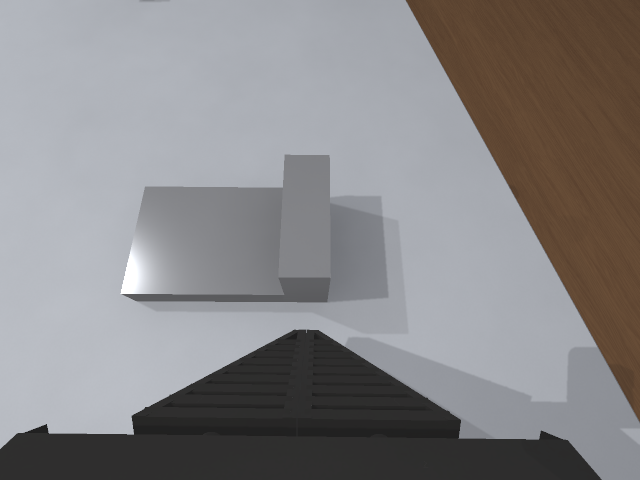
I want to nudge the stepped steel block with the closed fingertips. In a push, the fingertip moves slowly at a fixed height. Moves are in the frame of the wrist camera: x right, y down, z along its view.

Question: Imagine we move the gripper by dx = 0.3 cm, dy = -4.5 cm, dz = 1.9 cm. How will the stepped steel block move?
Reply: It slides, and turns counterclockwise by about 25° (seen from above).

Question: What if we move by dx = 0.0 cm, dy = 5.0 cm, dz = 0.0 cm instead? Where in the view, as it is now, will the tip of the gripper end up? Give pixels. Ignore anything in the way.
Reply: (306, 473)

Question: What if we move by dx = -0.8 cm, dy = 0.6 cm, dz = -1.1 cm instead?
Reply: (284, 372)

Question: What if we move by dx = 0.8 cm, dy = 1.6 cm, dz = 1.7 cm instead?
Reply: (325, 372)
